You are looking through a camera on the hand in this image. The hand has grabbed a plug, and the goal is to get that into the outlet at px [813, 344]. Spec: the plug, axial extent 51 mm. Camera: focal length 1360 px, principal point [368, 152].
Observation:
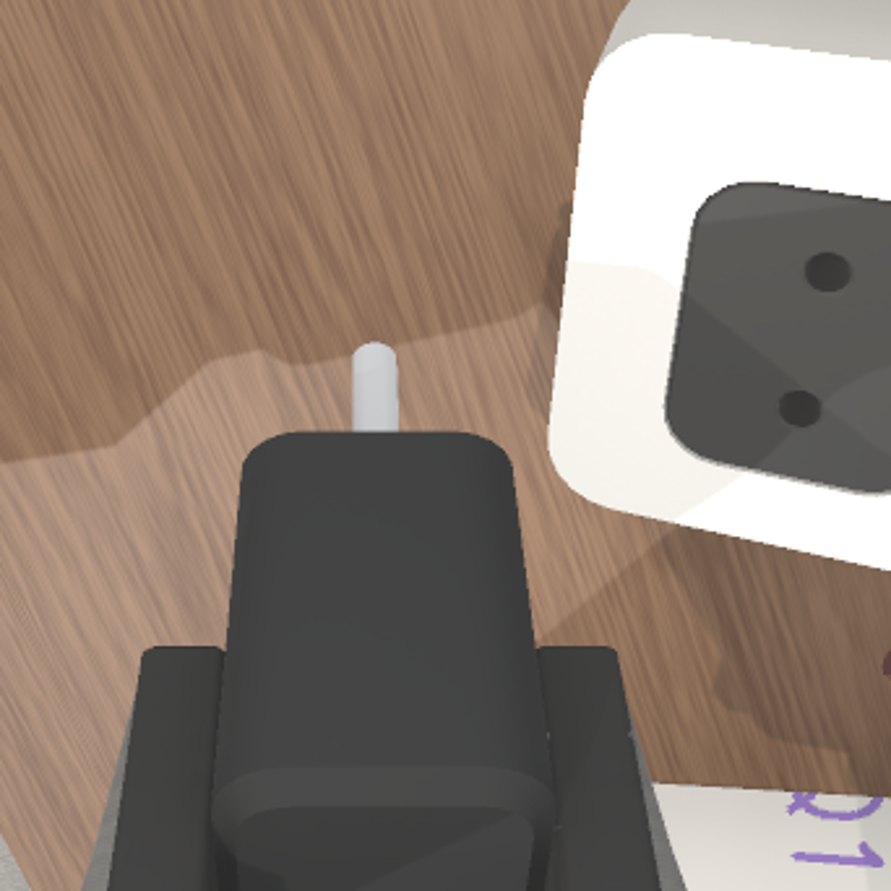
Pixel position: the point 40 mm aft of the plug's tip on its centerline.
[379, 786]

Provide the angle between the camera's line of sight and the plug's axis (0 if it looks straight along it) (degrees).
46 degrees

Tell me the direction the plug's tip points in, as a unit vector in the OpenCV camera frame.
[-0.01, -0.57, 0.82]

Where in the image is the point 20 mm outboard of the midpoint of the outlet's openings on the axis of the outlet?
[811, 441]

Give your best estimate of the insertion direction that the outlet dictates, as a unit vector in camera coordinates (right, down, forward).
[0.30, -0.39, 0.87]

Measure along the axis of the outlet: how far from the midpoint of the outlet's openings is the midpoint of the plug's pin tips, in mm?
33.8 mm

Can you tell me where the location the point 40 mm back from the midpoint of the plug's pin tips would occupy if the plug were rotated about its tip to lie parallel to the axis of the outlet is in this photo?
[224, 708]

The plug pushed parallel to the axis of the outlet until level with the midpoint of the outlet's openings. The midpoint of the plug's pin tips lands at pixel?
[451, 271]

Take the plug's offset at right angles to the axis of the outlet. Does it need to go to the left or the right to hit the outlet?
right

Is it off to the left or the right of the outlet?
left

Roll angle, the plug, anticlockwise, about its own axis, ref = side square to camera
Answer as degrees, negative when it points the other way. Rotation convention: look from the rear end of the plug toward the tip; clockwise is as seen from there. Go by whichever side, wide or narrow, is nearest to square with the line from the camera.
-1

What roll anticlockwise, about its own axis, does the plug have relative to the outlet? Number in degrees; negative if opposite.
0

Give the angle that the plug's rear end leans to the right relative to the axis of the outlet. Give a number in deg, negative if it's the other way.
19

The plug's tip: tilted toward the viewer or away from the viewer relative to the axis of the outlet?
toward

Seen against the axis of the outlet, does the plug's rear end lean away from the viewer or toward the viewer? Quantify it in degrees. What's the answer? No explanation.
away, 8 degrees
